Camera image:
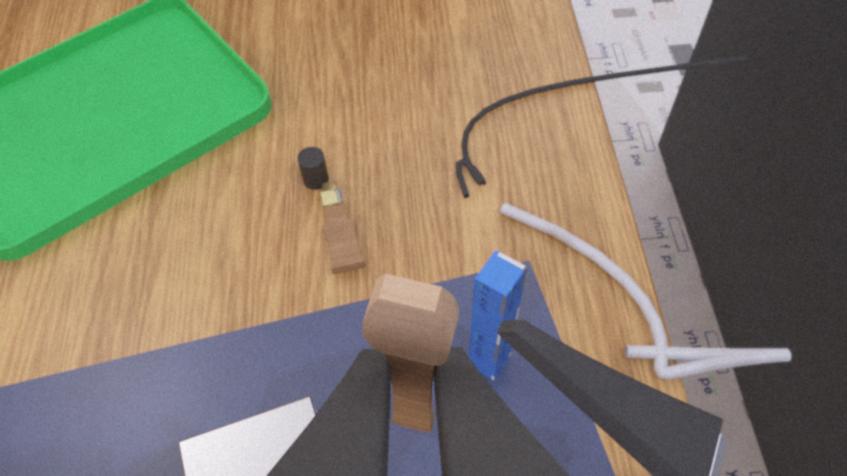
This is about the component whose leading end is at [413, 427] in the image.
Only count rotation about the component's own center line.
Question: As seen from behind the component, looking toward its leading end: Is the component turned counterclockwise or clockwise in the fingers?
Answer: Clockwise
